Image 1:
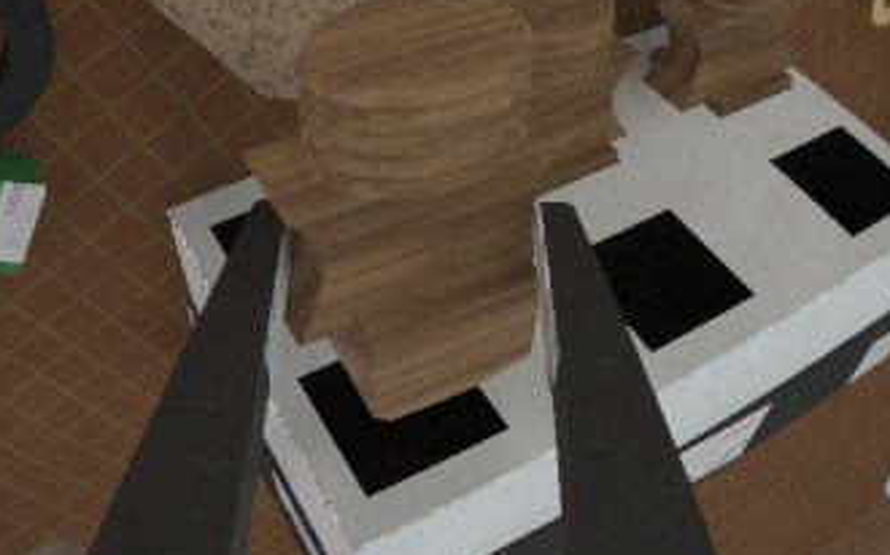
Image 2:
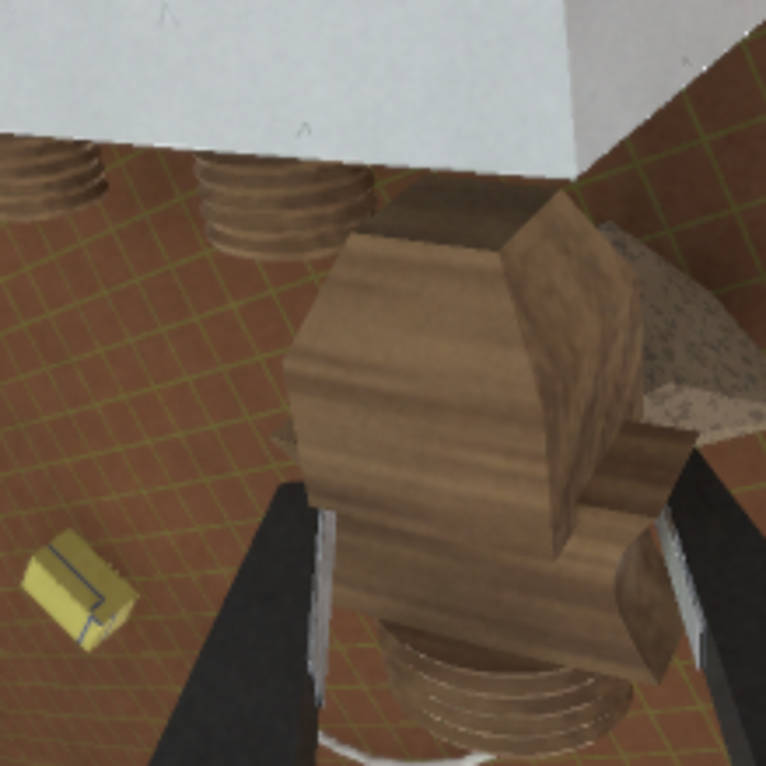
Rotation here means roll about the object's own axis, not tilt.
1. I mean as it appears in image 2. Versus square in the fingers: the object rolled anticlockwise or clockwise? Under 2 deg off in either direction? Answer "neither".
clockwise
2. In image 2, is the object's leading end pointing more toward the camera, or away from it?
toward
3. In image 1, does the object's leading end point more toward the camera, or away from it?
away
